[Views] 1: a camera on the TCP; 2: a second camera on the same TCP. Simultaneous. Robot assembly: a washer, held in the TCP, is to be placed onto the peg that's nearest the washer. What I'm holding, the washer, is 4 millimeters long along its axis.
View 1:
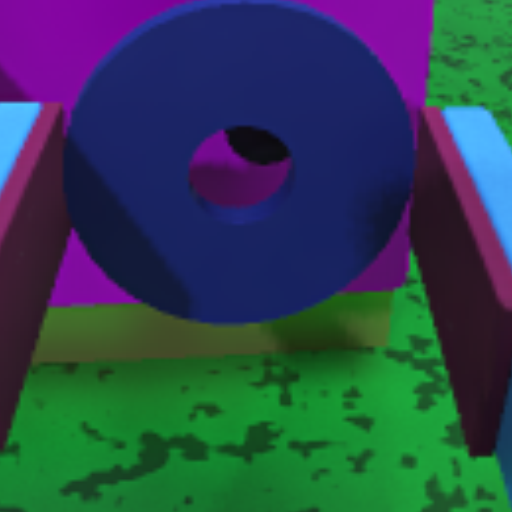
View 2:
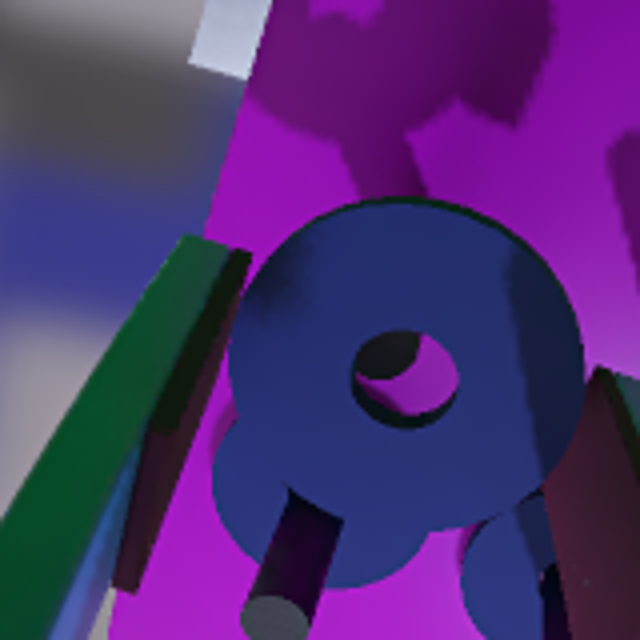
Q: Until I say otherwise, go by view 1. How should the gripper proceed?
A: Move the washer 0.005 m right. Then guide it straight on.
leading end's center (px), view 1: (238, 161)
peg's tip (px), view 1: (267, 126)
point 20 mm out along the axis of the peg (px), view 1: (292, 198)
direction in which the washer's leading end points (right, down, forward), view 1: [-0.10, -0.47, 0.88]
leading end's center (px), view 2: (407, 366)
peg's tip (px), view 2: (376, 341)
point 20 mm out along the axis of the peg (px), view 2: (349, 413)
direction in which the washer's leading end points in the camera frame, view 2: [0.13, -0.45, 0.88]
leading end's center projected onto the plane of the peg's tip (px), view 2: (414, 343)
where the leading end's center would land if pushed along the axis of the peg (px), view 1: (232, 137)
